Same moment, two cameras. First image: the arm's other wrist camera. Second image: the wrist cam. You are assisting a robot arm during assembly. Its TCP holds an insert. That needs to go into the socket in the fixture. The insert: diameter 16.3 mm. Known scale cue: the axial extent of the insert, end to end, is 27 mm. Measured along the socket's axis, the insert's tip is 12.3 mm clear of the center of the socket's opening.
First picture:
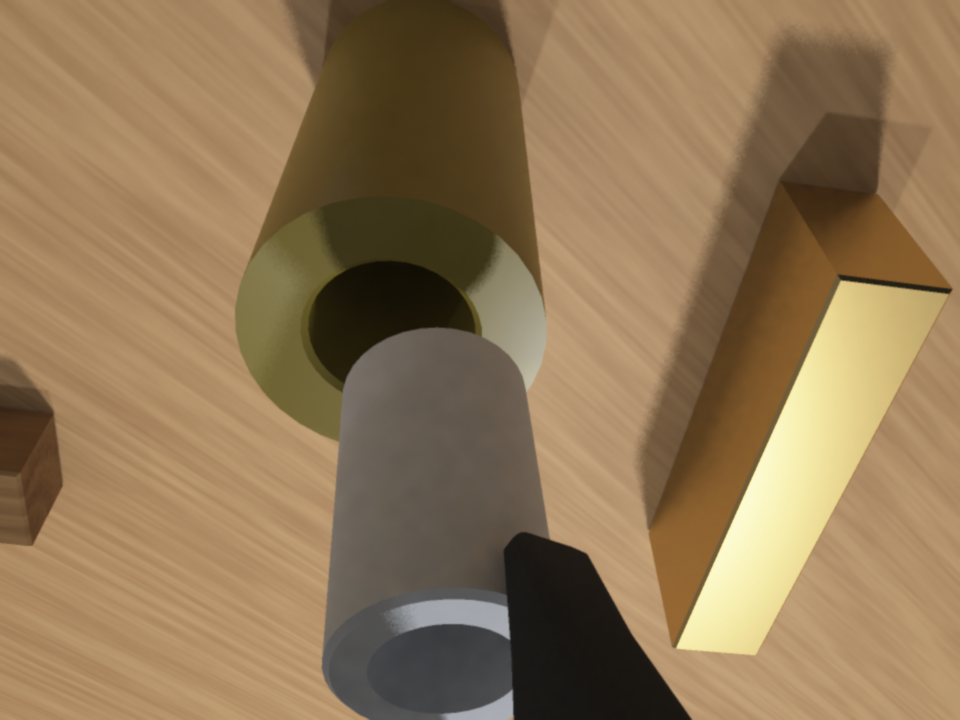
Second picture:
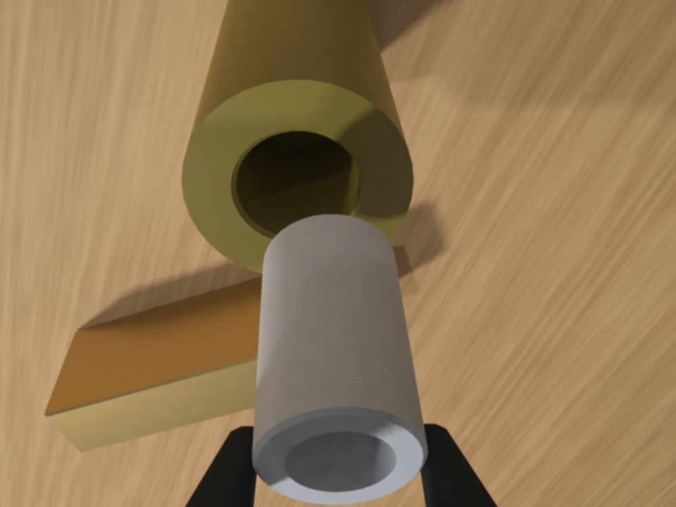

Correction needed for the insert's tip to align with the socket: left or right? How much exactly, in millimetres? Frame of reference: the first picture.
Left, 4.6 mm
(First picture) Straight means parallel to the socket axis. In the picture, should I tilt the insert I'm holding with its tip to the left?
No
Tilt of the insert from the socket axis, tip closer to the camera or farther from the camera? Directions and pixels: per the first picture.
Closer
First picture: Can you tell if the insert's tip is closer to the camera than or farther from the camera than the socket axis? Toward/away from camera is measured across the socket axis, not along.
Closer
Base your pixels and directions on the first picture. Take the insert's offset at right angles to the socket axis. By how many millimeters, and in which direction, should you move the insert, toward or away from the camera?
2.2 mm away from the camera
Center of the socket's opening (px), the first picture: [391, 336]
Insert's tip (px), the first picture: [434, 401]
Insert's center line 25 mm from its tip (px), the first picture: [444, 645]
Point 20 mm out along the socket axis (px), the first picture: [374, 475]
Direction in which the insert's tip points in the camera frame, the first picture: [-0.07, -0.62, 0.78]
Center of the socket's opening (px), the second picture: [298, 189]
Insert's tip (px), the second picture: [329, 266]
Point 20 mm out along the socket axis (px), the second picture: [299, 285]
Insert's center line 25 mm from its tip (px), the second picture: [339, 444]
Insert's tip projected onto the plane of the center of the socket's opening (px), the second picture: [325, 211]
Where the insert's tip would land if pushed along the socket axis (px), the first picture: [438, 323]
